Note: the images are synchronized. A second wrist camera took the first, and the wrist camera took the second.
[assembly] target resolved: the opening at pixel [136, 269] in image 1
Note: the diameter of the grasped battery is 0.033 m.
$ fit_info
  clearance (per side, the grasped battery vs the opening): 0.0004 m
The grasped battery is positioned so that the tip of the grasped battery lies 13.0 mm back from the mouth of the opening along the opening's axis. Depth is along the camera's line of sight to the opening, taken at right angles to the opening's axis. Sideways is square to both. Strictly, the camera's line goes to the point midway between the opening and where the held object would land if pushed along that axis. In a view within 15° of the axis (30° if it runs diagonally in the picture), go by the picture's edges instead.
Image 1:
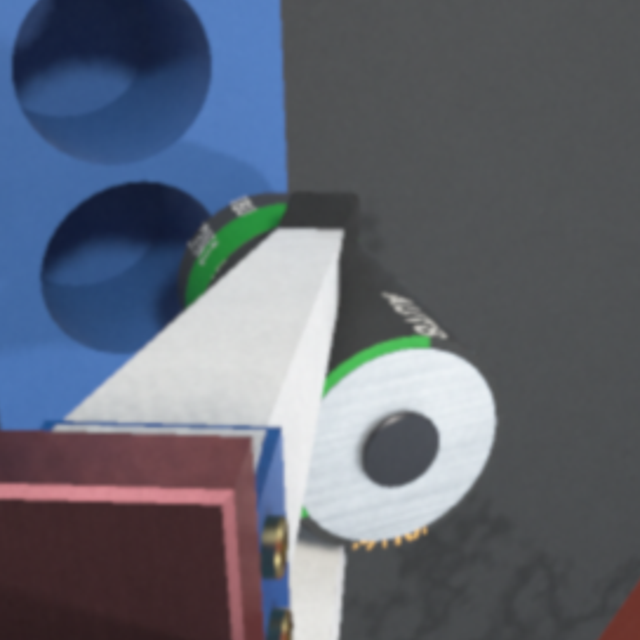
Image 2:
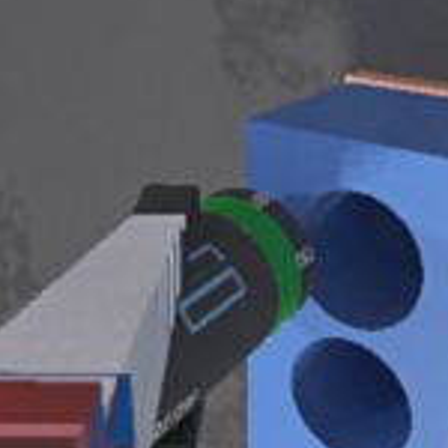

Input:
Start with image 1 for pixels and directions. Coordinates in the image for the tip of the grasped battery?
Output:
[267, 276]

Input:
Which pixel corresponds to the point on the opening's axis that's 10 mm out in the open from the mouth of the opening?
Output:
[154, 289]

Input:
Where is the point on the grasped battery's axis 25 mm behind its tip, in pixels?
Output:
[312, 334]

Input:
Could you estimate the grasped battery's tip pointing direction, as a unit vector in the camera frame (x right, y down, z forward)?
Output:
[-0.44, -0.36, 0.82]

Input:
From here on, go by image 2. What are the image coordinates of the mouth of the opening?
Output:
[355, 261]

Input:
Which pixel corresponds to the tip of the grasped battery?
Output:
[248, 257]

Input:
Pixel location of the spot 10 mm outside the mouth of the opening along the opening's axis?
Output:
[332, 277]

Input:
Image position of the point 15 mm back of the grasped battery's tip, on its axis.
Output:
[213, 282]

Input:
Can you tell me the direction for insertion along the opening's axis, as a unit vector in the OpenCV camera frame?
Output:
[0.56, -0.31, 0.77]

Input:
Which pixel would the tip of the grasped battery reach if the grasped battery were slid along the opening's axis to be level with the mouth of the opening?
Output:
[281, 238]

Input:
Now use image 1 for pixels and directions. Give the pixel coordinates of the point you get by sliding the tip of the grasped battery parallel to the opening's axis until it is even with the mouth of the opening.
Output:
[240, 252]

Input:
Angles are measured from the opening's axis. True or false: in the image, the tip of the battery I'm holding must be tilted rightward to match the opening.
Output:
False

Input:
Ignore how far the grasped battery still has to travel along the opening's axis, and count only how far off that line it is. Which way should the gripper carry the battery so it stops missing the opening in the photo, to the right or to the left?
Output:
It should carry it to the left.

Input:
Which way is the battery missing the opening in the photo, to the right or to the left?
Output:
It's missing it to the right.
